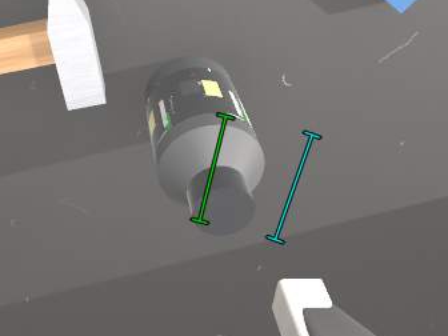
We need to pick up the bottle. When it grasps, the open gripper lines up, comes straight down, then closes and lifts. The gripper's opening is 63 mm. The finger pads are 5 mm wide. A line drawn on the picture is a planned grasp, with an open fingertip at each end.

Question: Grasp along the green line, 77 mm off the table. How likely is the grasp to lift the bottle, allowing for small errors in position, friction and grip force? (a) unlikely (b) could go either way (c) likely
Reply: c
